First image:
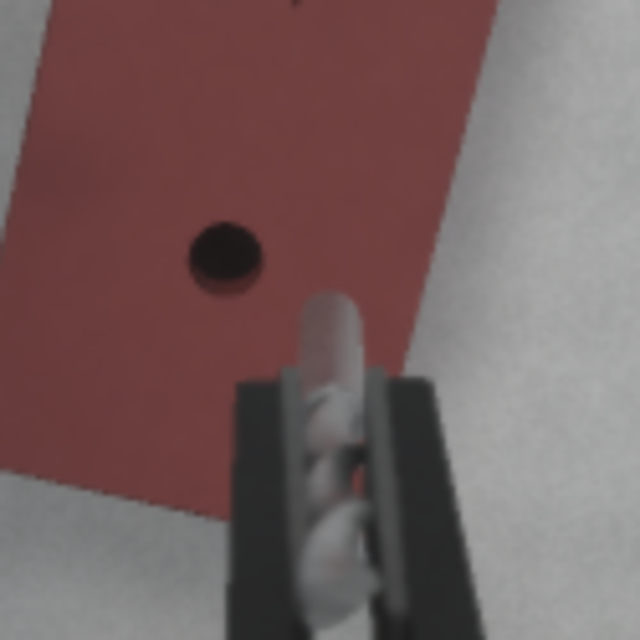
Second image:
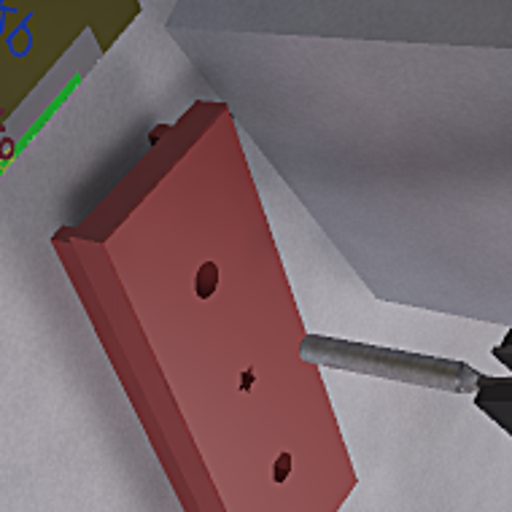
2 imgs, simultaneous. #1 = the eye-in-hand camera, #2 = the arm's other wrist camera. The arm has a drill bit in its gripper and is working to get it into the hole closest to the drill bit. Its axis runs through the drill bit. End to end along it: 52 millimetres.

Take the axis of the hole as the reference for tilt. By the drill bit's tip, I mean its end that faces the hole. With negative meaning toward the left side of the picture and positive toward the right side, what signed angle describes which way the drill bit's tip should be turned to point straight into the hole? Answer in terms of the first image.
-1.6°
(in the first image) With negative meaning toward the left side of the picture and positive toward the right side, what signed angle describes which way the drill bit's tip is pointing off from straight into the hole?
+1.6°
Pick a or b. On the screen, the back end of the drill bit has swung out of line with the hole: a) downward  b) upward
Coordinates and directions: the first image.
a
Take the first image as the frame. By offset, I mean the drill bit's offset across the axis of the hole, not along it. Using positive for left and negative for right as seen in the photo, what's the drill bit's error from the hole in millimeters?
-7 mm
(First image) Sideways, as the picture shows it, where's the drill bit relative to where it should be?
Too far right
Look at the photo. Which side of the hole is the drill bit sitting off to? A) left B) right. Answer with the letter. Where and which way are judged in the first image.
B
